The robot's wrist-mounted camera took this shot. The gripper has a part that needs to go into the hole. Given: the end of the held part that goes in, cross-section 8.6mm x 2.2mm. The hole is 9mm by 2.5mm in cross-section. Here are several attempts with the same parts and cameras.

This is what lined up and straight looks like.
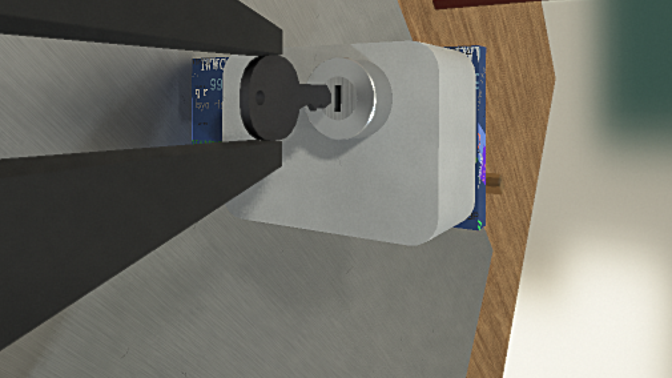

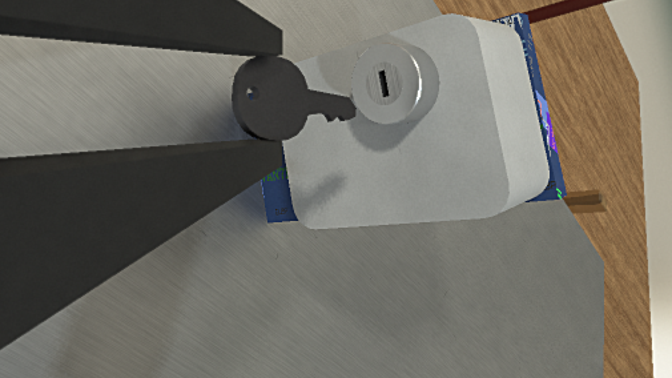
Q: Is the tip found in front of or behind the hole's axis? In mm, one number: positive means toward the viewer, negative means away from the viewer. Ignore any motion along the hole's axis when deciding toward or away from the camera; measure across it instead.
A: 0.7

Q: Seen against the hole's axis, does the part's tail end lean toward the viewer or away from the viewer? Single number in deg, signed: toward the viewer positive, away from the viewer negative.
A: -12.5

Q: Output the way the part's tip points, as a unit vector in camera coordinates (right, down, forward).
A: [0.79, 0.15, 0.59]

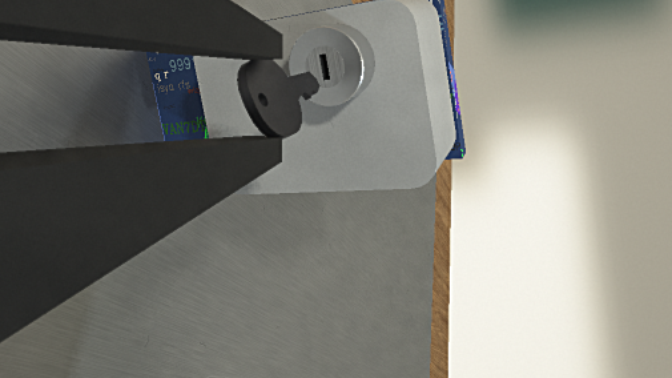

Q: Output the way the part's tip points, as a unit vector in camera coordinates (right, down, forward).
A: [0.41, -0.15, 0.90]

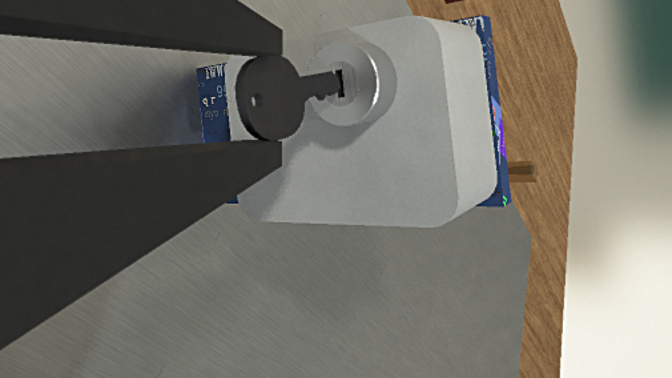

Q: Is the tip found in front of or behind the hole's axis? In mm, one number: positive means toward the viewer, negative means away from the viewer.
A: 0.0

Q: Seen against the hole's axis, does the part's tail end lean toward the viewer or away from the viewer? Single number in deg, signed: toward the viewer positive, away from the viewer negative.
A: -4.6

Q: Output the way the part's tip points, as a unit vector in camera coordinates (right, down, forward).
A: [0.63, -0.14, 0.76]
